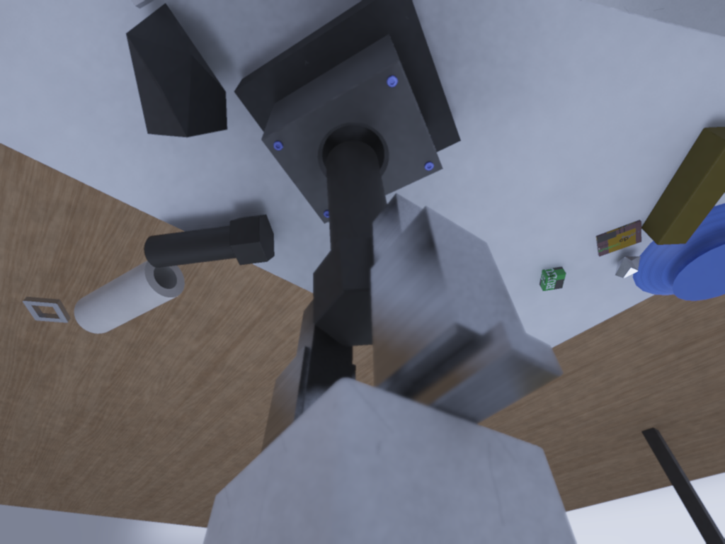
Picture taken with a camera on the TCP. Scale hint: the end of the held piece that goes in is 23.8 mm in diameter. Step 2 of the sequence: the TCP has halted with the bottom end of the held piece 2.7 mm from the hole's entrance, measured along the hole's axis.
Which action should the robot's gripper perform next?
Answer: Swing the held piece's tail end 3 deg to the left and 6 deg toward the viewer, pivoting on its tip. Then slide it straight in.
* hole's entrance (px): (353, 158)
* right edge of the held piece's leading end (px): (373, 160)
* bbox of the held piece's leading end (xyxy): [330, 142, 373, 179]
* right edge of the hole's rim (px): (384, 157)
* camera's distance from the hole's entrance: 17.8 cm
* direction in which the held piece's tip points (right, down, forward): [-0.09, -0.76, 0.64]
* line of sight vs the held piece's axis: 33 deg
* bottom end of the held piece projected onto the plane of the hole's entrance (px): (351, 159)
